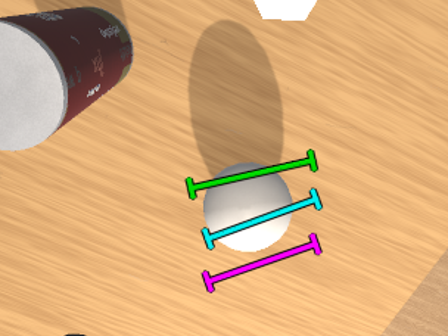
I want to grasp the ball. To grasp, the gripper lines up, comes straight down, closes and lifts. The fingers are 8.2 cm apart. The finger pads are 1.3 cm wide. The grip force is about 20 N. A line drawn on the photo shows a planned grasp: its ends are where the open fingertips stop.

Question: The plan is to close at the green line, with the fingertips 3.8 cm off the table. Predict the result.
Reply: A finger catches its edge, and pushes it aside.
